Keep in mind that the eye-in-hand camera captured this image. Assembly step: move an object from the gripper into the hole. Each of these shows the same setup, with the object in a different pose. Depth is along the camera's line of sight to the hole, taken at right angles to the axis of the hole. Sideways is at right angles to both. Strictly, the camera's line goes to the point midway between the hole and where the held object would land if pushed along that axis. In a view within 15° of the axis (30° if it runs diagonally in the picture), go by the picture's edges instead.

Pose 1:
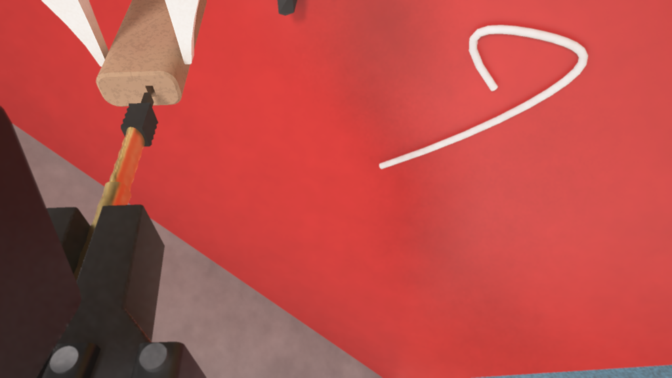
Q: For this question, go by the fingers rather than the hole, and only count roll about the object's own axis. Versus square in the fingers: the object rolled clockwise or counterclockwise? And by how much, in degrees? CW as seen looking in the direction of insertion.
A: 0°
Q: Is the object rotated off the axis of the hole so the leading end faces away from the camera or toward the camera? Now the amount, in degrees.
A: 0°
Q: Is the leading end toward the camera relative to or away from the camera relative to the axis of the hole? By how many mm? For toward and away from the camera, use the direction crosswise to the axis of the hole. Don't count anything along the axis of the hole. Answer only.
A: 0 mm
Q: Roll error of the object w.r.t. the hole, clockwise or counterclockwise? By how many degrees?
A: 0°
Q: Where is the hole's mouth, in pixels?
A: (151, 91)
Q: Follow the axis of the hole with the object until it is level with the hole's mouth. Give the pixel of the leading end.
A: (151, 91)

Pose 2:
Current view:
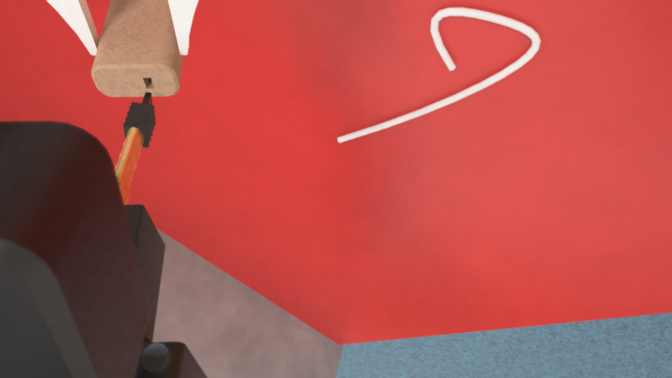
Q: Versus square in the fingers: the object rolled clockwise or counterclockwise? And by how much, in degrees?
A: Clockwise, 13°
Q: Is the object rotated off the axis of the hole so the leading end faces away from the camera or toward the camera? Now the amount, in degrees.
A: Away, 3°
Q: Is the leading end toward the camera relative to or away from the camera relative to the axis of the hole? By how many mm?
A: Away, 2 mm
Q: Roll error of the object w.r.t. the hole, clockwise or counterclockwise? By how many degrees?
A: Clockwise, 8°
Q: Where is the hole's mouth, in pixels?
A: (148, 83)
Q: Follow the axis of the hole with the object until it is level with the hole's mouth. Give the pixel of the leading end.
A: (150, 88)

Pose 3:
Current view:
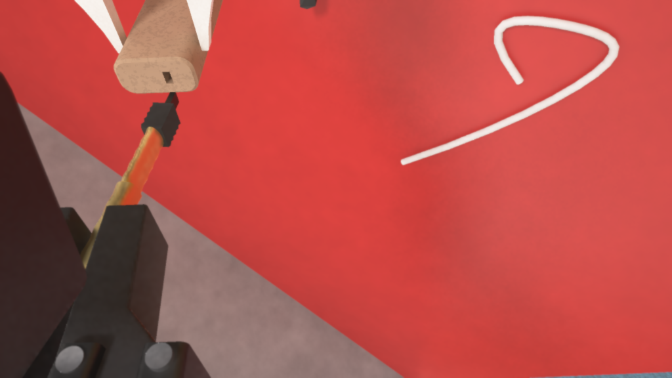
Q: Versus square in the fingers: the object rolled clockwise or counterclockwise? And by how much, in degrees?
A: 0°
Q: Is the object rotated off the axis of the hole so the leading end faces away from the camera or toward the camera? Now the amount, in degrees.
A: Toward, 3°
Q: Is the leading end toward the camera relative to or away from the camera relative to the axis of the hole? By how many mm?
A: Away, 2 mm
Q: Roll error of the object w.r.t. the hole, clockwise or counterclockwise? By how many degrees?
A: Clockwise, 2°
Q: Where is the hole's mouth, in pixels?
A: (168, 77)
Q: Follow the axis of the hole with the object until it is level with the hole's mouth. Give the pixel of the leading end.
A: (178, 86)

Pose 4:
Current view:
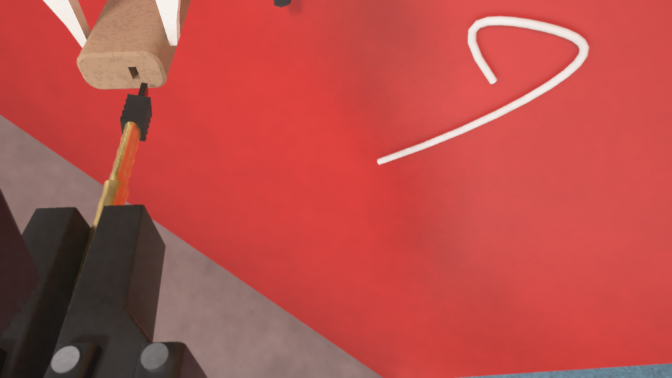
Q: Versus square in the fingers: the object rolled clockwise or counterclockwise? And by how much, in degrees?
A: Clockwise, 15°
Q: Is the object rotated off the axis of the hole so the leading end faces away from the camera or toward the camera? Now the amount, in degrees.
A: Toward, 4°
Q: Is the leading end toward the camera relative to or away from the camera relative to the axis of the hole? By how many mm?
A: Away, 2 mm
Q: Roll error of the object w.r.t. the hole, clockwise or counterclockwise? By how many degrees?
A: Clockwise, 15°
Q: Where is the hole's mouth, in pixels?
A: (134, 73)
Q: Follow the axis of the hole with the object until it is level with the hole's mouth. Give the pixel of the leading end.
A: (146, 82)

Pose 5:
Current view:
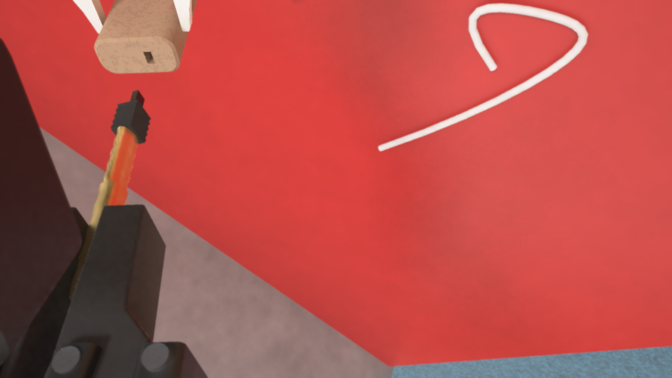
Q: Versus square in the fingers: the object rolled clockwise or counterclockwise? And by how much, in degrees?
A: Counterclockwise, 11°
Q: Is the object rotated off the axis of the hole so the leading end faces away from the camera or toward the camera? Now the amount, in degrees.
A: Away, 2°
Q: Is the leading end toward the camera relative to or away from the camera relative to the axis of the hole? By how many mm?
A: Away, 6 mm
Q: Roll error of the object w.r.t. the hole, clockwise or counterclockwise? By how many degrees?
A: Counterclockwise, 11°
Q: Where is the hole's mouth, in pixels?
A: (149, 57)
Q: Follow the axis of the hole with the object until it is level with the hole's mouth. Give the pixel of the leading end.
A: (146, 72)

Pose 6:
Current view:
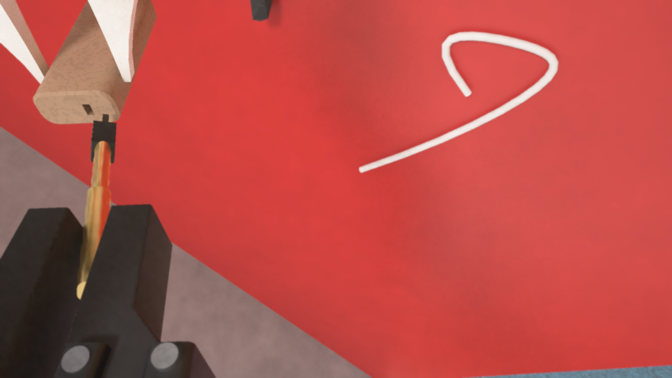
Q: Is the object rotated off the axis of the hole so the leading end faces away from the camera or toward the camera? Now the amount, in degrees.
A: Away, 15°
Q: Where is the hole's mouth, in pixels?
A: (88, 109)
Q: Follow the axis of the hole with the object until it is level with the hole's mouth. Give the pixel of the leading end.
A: (107, 113)

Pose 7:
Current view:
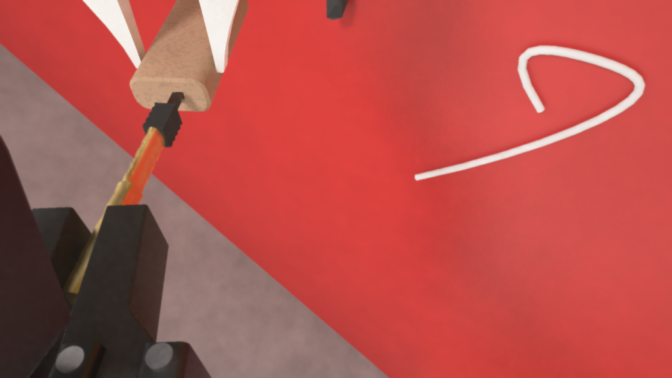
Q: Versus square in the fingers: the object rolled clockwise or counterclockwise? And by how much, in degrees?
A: 0°
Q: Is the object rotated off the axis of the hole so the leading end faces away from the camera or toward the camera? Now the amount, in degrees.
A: Toward, 1°
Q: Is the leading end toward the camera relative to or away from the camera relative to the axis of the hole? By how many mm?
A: Toward, 2 mm
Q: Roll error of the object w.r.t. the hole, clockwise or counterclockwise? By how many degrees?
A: 0°
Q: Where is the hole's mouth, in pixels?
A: (181, 97)
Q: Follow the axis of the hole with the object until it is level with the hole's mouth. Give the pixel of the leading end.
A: (179, 91)

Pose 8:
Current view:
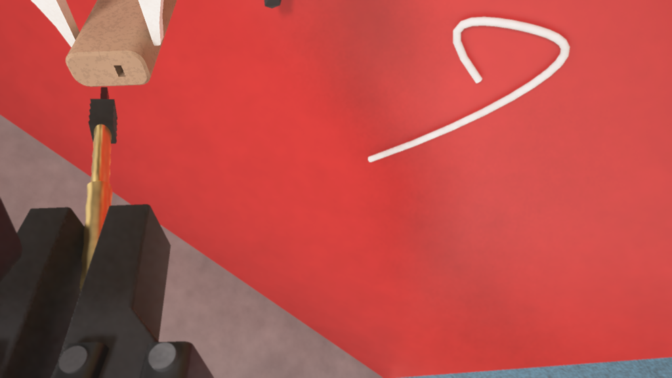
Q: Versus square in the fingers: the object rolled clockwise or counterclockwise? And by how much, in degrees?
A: Clockwise, 14°
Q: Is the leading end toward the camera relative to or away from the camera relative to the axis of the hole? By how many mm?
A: Toward, 1 mm
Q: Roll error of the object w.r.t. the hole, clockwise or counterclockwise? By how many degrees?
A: Clockwise, 14°
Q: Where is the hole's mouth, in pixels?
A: (119, 71)
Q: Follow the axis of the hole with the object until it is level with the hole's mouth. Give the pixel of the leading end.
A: (115, 67)
